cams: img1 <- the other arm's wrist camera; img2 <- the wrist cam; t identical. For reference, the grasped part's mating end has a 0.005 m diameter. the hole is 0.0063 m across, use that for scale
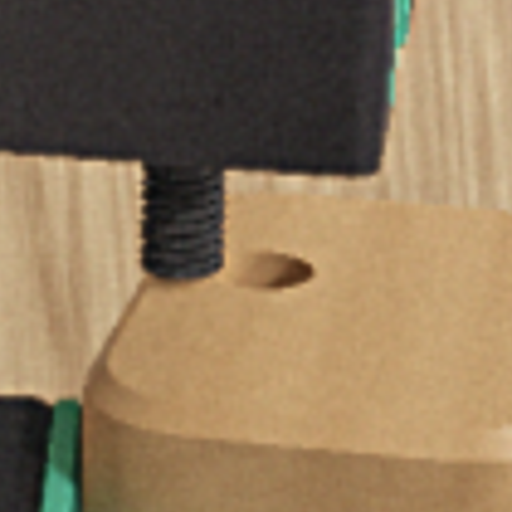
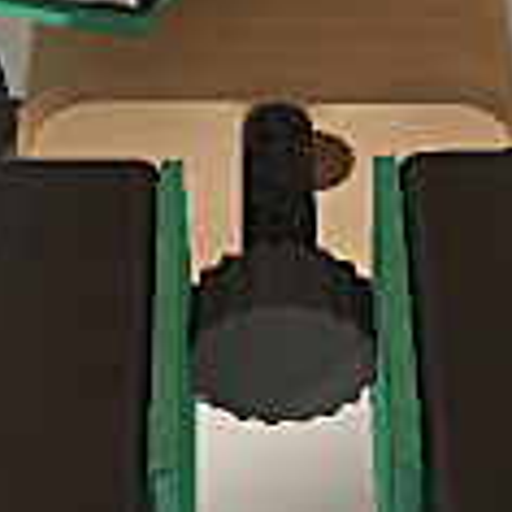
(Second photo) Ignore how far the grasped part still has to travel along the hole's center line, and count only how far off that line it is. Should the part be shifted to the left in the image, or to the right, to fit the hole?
It should be shifted to the right.
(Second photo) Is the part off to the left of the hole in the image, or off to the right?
It's off to the left.
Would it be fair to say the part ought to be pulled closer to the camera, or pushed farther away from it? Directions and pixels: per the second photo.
pushed
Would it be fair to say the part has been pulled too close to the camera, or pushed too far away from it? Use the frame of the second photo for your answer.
pulled
